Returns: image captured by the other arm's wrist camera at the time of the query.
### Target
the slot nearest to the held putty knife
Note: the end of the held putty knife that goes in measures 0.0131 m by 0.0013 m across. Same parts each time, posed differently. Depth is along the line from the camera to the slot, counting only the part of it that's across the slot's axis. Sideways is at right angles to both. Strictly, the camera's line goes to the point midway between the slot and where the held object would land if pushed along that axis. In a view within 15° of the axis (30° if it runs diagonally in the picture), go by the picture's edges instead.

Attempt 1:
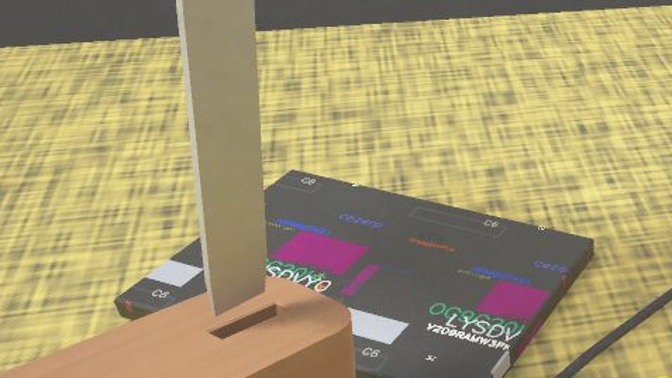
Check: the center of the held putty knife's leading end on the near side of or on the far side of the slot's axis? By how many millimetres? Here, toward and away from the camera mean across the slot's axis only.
1.0 mm to the near side
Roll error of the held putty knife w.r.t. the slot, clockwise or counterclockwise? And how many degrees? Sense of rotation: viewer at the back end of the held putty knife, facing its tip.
3° counterclockwise
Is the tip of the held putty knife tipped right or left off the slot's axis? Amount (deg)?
3° left
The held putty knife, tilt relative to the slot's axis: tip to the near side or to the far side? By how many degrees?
9° to the far side
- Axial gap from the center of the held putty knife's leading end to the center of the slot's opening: 4.3 mm

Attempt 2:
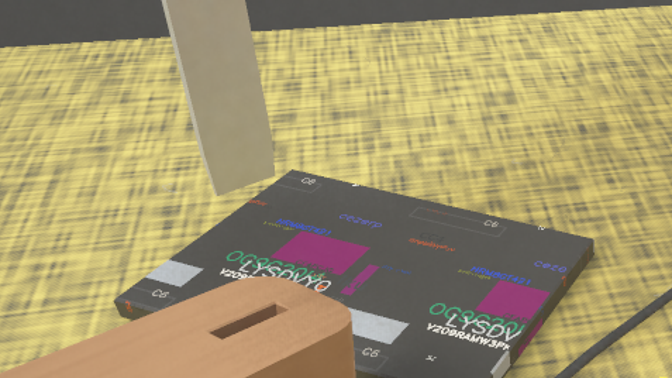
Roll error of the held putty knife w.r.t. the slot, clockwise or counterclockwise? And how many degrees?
6° clockwise
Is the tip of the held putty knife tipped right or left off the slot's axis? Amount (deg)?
4° right
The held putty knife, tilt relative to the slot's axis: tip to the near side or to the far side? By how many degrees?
3° to the far side
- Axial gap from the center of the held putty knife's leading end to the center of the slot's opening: 28.1 mm

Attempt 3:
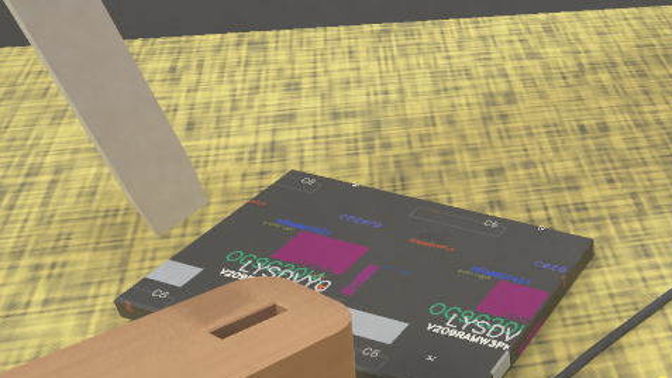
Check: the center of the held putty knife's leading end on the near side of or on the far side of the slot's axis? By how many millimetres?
0.7 mm to the near side
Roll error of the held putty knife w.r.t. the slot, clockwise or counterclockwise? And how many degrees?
5° counterclockwise
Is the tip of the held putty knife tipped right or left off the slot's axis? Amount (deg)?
18° right
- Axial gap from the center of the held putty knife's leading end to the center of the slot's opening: 22.4 mm

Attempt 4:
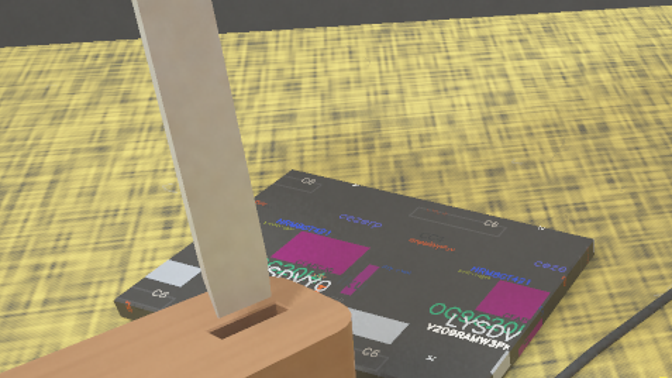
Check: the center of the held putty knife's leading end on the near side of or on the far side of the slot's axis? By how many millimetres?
2.7 mm to the near side
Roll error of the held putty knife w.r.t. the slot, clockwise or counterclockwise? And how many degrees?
0°
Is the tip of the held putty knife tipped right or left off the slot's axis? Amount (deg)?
4° right
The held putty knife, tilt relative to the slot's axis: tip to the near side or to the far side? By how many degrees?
7° to the near side
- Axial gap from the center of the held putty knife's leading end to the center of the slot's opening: 4.4 mm
